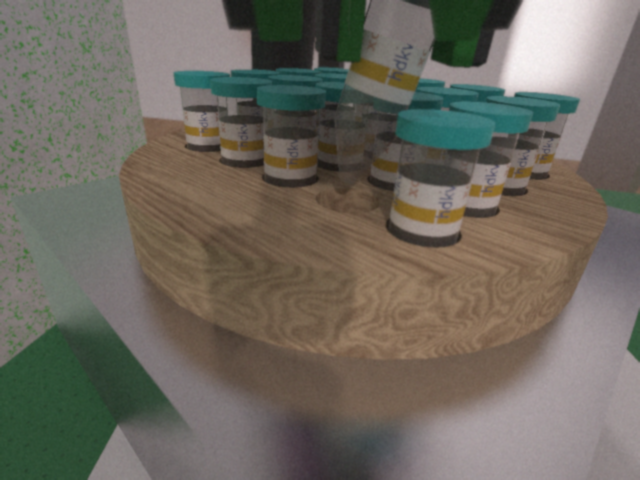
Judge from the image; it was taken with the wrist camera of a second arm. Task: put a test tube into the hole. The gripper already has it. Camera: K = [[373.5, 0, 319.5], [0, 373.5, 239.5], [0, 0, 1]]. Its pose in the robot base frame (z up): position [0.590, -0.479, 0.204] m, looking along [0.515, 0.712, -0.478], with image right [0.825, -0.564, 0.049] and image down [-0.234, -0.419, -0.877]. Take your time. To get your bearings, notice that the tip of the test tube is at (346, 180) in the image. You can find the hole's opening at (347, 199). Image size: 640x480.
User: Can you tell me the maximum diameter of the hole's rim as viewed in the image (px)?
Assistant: 65 px
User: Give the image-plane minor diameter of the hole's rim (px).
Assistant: 25 px
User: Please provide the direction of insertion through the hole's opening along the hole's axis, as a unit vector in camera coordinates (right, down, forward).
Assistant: [-0.05, 0.88, 0.48]
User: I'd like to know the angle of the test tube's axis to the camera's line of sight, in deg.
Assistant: 71 degrees
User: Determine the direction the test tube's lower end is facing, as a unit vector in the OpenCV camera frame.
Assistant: [-0.28, 0.83, 0.49]
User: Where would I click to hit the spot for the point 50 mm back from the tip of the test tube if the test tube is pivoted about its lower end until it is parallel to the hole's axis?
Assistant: (358, 47)
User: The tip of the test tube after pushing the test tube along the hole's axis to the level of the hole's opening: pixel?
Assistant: (345, 201)
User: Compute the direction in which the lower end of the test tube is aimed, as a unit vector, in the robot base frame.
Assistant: [-0.17, 0.16, -0.97]
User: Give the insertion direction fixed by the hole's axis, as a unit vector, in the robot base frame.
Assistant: [0.00, 0.00, -1.00]
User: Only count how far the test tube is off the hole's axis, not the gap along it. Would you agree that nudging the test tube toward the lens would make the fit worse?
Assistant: Yes
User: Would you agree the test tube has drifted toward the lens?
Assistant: Yes
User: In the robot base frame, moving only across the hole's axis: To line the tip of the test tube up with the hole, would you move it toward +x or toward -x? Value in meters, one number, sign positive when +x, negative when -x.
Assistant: 0.002
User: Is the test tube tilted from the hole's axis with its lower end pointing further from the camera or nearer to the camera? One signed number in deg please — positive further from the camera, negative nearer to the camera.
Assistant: 1
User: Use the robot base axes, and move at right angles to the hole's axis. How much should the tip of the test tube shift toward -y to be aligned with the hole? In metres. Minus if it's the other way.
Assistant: -0.001
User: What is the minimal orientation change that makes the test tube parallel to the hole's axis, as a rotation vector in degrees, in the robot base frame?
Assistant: [-9, -10, 0]
